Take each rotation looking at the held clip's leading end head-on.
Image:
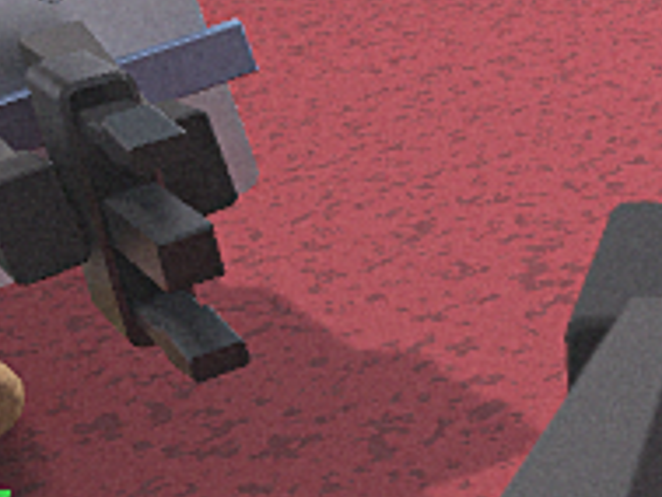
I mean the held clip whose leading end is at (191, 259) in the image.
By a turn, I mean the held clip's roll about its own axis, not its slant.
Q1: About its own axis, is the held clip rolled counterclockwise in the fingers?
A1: no

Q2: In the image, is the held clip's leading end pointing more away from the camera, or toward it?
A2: toward
